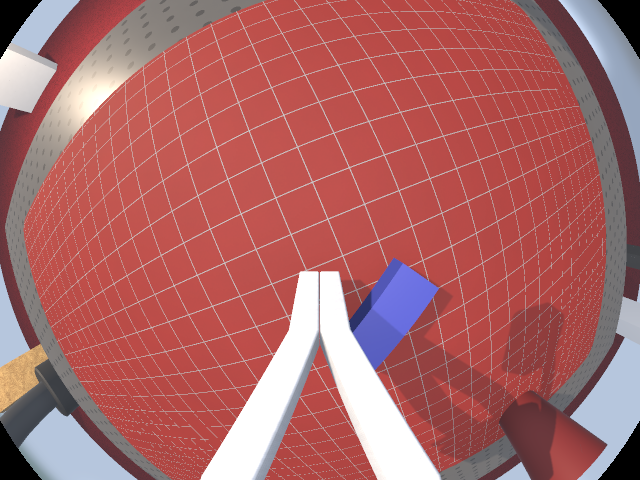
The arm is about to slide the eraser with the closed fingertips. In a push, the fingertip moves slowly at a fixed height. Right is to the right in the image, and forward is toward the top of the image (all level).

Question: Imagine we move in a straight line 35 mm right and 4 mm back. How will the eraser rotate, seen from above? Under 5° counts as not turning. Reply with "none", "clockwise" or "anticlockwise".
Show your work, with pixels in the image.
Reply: The push goes from (319, 281) to (401, 288).
In the image, it goes mostly right.
The center of mass is at (380, 322).
The push's line passes above the center of mass.
Pushing right, above the center of mass, turns it clockwise.
Answer: clockwise

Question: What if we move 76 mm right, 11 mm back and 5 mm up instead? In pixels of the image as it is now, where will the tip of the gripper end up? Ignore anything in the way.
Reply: (479, 298)
